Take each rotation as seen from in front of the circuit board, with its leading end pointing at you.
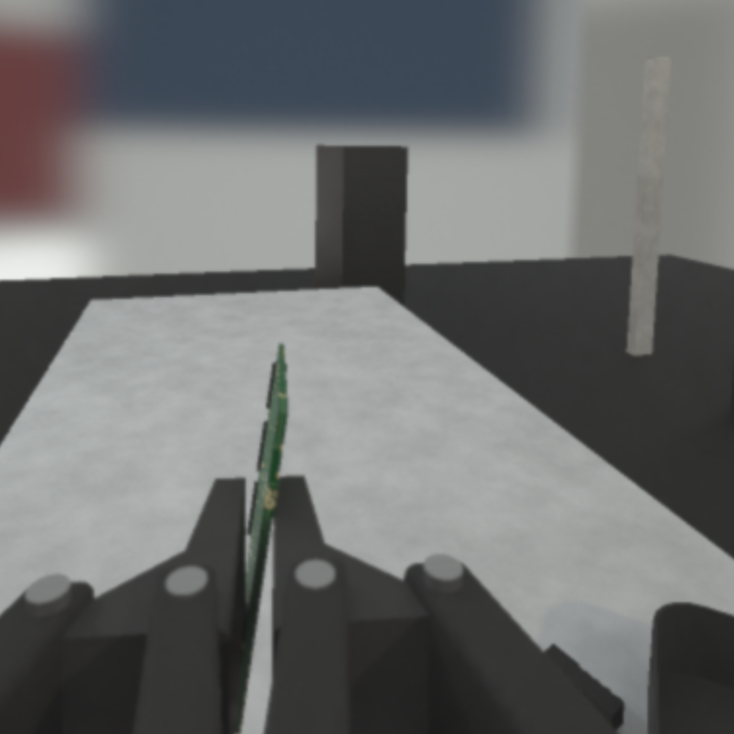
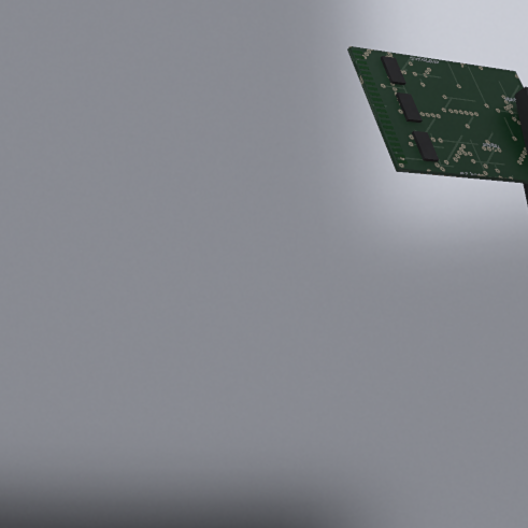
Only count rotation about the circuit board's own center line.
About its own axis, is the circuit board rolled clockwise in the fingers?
no
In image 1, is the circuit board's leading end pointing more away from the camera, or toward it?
away
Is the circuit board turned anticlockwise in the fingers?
yes
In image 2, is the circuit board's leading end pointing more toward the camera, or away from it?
toward
